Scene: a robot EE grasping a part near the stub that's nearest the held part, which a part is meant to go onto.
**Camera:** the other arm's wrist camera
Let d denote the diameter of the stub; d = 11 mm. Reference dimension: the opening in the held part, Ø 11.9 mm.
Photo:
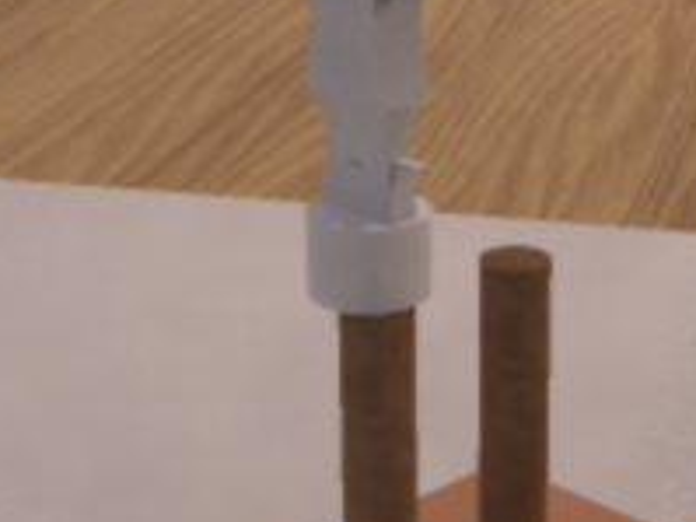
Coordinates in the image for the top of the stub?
(377, 308)
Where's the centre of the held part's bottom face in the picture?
(369, 292)
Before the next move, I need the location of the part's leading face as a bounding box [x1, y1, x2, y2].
[307, 270, 431, 315]
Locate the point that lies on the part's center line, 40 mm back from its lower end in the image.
(365, 17)
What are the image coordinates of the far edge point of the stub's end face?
(376, 294)
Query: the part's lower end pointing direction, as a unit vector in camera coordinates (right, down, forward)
[-0.01, 0.93, 0.36]
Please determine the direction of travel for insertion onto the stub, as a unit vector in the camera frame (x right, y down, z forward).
[-0.01, 0.93, 0.36]
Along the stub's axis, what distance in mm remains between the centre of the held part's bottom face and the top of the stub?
1 mm
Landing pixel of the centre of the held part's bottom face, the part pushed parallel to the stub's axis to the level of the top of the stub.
(369, 296)
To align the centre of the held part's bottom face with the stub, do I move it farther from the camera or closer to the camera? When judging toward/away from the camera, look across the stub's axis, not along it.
Closer
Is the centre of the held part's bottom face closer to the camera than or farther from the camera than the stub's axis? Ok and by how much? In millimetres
Farther, 5 mm
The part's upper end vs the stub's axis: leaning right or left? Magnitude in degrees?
0 deg
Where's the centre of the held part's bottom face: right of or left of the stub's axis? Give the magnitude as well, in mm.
Left, 1 mm
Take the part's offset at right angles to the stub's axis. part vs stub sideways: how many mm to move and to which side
1 mm, right
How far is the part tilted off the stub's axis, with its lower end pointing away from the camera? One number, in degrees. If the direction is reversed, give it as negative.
0
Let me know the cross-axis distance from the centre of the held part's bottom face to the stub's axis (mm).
5 mm
